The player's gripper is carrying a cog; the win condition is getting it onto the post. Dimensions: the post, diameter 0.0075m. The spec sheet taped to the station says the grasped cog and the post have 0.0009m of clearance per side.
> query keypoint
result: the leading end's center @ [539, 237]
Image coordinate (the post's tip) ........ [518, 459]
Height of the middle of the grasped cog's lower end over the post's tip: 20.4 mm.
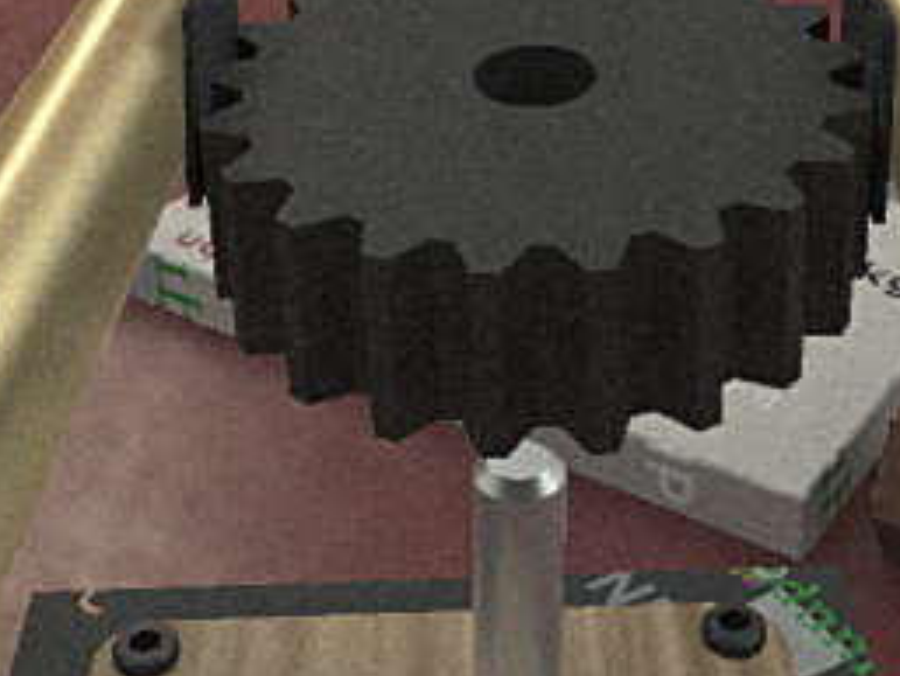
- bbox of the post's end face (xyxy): [486, 439, 550, 479]
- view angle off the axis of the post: 55°

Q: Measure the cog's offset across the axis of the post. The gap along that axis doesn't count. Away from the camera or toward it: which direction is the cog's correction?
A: Away from the camera.

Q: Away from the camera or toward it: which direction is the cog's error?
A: Toward the camera.
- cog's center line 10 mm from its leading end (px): [536, 123]

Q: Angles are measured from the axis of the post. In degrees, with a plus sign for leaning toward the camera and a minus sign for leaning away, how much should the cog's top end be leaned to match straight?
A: -5°

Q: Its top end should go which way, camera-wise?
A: Away from the camera.

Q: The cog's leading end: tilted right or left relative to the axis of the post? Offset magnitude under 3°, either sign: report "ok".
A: ok
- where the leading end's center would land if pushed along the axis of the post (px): [539, 469]
